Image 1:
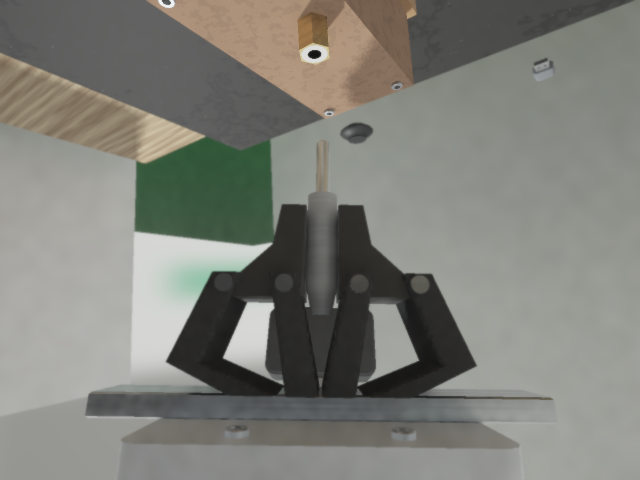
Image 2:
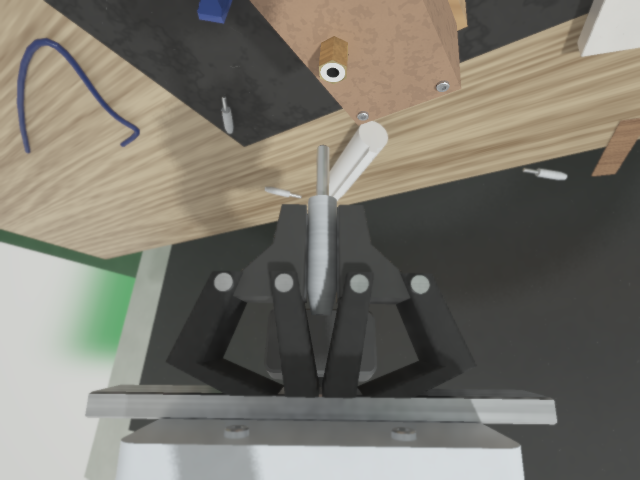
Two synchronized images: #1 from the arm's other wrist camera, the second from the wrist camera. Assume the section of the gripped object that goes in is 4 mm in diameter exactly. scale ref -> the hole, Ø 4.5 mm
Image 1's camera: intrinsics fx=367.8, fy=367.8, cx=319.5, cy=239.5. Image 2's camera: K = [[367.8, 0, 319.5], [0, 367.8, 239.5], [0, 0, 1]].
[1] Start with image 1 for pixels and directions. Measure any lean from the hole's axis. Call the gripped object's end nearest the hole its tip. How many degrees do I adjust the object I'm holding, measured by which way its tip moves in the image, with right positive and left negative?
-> -4°
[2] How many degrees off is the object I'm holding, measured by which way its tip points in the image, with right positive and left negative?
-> 4°
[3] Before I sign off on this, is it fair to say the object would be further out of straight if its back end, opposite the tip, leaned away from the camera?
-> No
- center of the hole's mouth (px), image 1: (314, 54)
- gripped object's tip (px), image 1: (323, 142)
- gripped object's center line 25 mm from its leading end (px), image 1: (322, 219)
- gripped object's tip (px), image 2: (323, 146)
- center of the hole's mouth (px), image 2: (332, 72)
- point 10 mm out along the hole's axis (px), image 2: (330, 95)
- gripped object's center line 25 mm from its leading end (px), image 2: (322, 222)
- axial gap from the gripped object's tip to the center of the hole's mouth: 30 mm
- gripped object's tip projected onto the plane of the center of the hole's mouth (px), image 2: (329, 72)
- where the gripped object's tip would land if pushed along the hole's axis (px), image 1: (317, 53)
